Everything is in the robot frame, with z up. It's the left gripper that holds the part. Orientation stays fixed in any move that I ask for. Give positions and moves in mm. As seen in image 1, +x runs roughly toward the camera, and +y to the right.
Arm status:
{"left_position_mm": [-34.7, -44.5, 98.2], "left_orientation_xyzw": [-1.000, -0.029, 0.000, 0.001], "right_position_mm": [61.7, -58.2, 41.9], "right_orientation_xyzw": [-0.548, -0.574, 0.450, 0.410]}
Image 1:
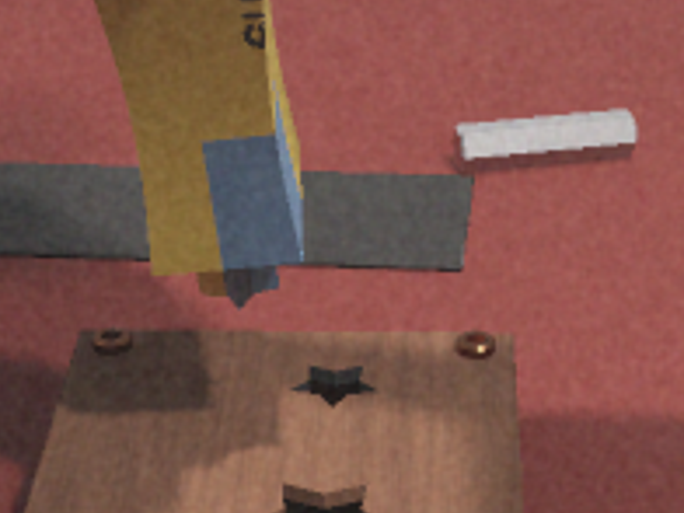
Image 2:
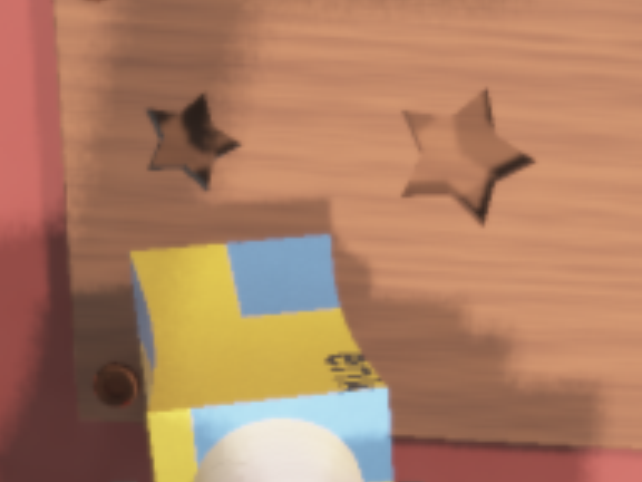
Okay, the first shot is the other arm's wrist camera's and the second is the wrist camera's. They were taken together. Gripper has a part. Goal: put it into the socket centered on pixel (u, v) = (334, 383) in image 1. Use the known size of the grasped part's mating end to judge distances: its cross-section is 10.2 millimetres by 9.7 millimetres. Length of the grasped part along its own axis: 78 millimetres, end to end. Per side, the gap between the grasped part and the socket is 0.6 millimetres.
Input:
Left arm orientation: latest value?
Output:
[-1.000, -0.029, 0.000, 0.001]

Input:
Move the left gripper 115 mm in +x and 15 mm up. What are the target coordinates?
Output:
[80.3, -44.5, 113.2]
